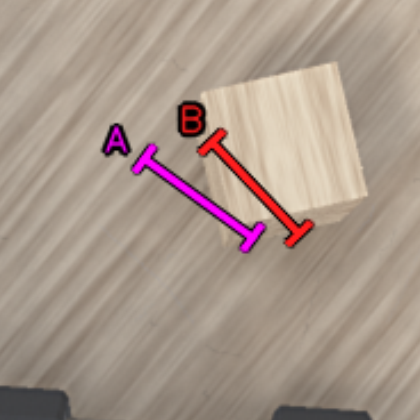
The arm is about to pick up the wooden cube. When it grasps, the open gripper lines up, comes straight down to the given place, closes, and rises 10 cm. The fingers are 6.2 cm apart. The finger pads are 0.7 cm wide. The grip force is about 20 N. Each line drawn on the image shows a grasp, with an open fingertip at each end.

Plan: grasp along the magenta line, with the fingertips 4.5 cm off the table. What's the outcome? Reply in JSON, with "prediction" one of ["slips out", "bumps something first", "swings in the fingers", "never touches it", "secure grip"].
{"prediction": "slips out"}
